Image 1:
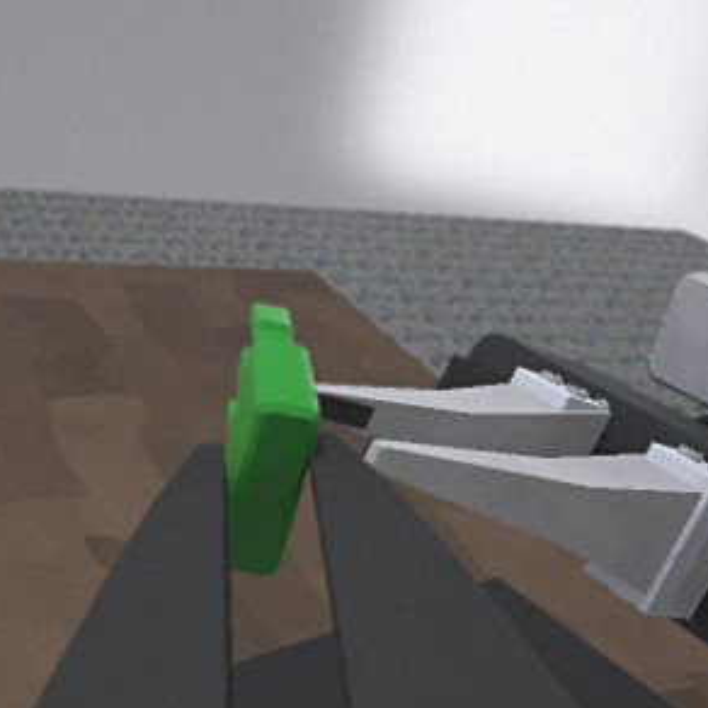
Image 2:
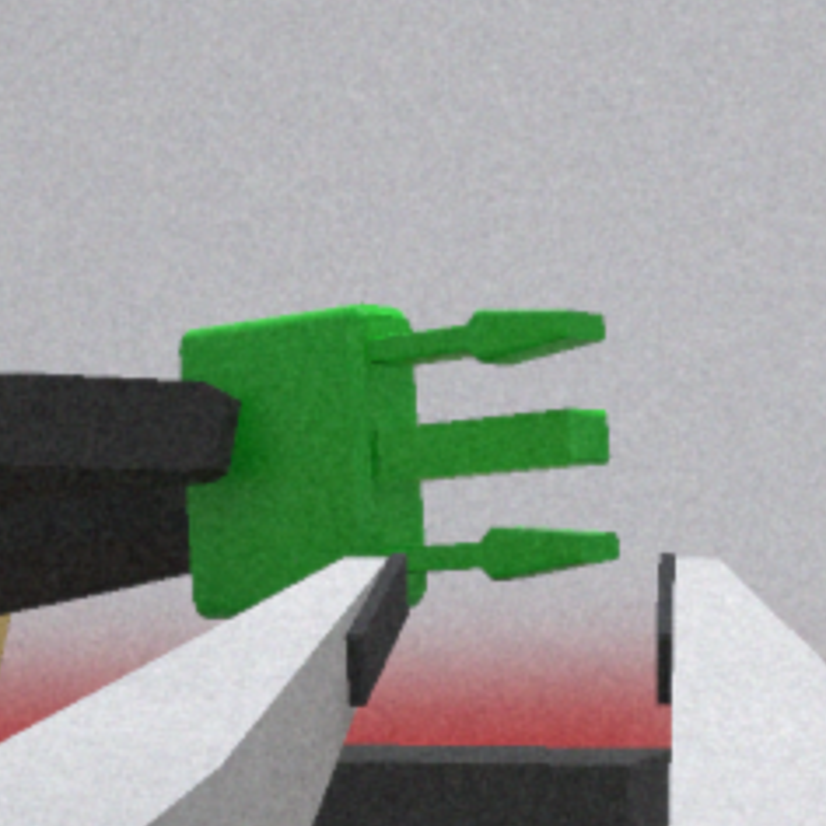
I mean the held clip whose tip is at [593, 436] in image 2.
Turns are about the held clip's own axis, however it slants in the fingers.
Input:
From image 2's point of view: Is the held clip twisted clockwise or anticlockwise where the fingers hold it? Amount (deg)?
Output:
18.3 degrees anticlockwise

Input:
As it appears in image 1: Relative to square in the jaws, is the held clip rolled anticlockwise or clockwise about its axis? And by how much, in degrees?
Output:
18.3 degrees clockwise

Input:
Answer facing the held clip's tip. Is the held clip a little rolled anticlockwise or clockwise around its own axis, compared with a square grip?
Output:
anticlockwise

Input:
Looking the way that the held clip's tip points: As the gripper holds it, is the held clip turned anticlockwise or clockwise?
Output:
clockwise
